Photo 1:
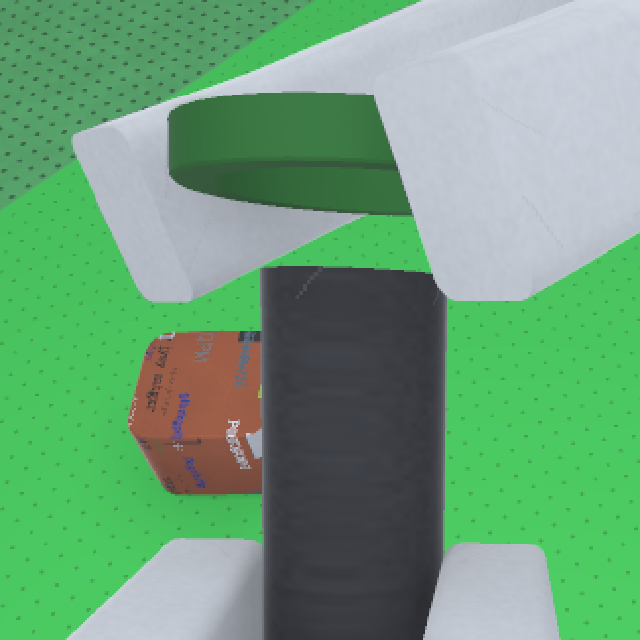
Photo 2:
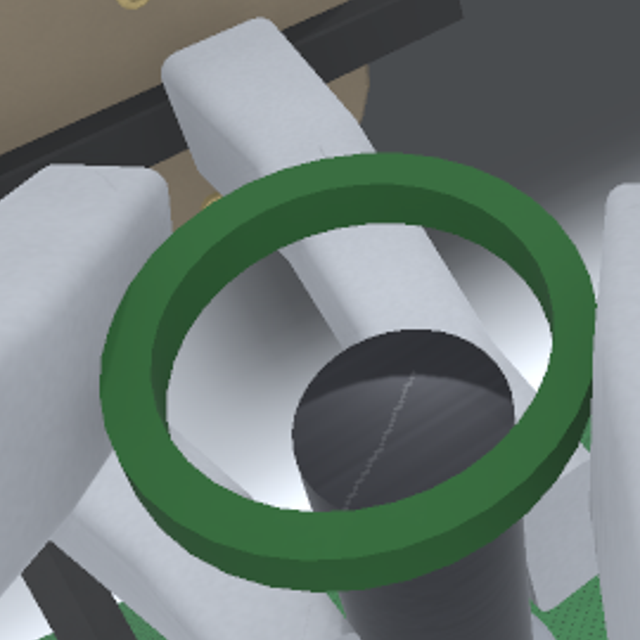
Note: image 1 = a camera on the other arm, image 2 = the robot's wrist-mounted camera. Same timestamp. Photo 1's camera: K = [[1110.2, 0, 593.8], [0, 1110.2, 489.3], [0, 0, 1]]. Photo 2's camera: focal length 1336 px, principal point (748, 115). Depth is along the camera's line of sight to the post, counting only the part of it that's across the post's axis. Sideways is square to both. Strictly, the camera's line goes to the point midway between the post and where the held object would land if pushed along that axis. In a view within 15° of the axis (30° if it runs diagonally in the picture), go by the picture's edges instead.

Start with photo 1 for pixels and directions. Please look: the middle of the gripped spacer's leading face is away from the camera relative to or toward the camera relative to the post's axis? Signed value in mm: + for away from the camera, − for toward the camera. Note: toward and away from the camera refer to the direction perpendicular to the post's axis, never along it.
-2
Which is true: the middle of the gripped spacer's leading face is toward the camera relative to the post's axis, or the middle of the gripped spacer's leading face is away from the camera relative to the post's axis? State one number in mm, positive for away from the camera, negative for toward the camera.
-2
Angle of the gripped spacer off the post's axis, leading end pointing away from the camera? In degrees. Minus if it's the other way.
0
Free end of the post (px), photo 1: (355, 273)
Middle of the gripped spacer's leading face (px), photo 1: (371, 192)
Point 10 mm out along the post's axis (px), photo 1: (355, 160)
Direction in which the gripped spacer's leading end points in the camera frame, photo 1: [-0.03, 0.99, 0.12]
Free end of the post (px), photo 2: (404, 419)
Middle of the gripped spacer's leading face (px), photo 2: (366, 369)
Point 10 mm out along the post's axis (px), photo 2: (390, 346)
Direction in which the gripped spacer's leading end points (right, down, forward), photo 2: [-0.09, 0.69, 0.72]
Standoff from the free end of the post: 7 mm
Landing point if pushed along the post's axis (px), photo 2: (377, 420)
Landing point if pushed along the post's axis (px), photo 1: (370, 272)
